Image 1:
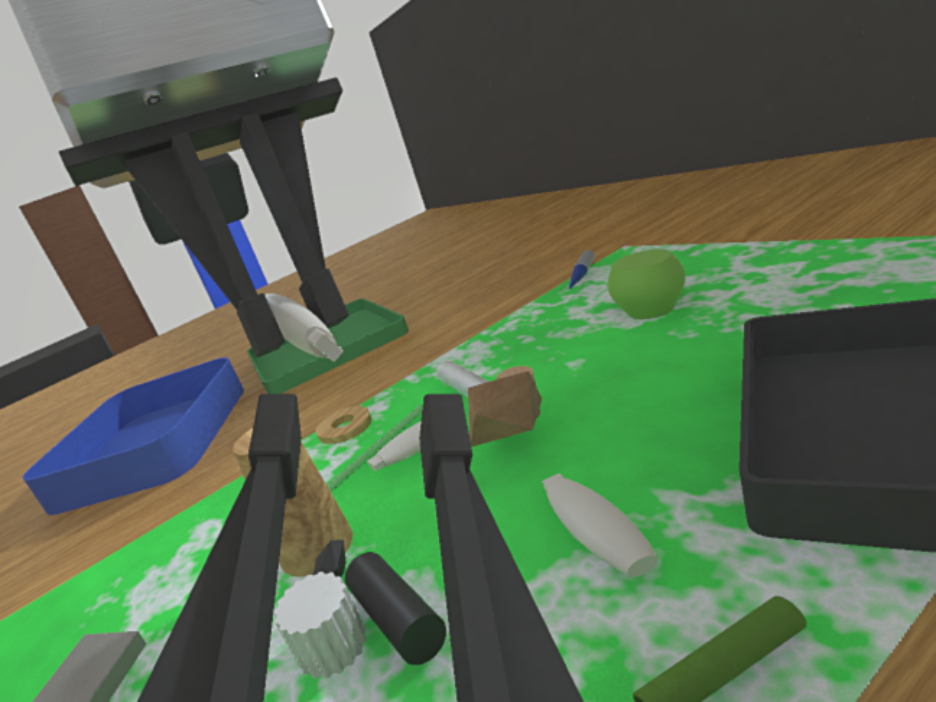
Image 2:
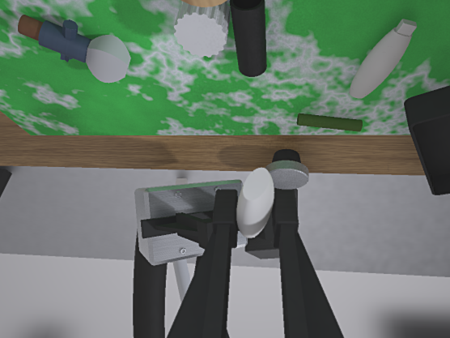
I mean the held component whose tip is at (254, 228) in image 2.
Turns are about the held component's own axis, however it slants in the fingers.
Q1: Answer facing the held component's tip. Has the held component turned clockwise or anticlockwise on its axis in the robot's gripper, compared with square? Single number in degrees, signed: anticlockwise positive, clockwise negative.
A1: 28
